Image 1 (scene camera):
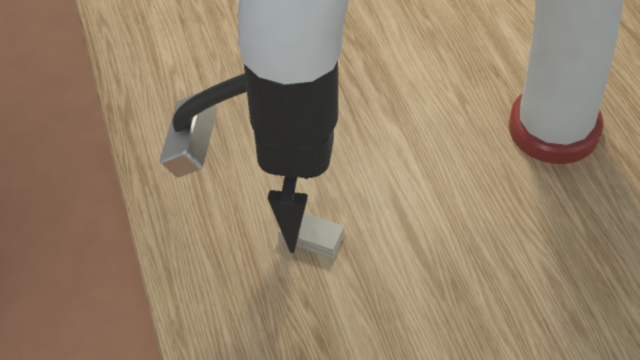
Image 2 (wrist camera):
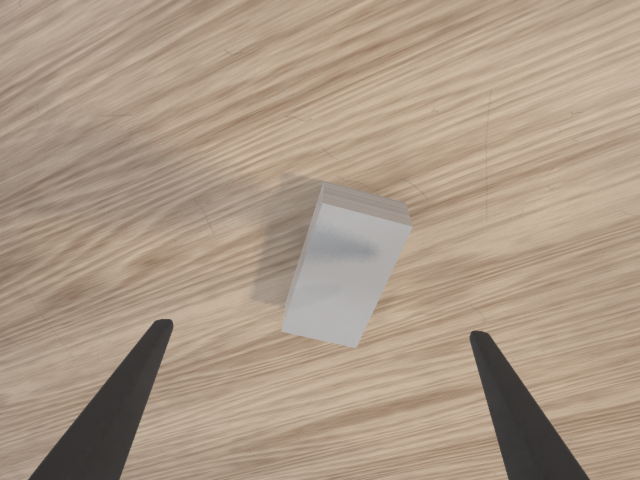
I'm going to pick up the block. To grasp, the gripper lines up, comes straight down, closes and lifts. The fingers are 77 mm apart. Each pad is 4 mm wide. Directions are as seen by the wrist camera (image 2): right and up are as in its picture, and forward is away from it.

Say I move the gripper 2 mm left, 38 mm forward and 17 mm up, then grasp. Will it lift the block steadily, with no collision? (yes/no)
yes

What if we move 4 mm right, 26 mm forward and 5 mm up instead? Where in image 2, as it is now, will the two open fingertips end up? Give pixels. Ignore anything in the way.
(213, 291) and (453, 300)

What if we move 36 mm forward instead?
(208, 303) and (433, 311)

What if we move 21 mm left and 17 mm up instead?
(91, 257) and (387, 268)

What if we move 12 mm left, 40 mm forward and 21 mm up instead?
(178, 240) and (397, 248)

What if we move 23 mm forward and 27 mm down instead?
(197, 395) and (444, 405)

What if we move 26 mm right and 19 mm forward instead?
(281, 311) and (534, 320)

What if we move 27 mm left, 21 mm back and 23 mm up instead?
(9, 234) and (375, 247)

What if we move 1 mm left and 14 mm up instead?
(168, 268) and (465, 279)
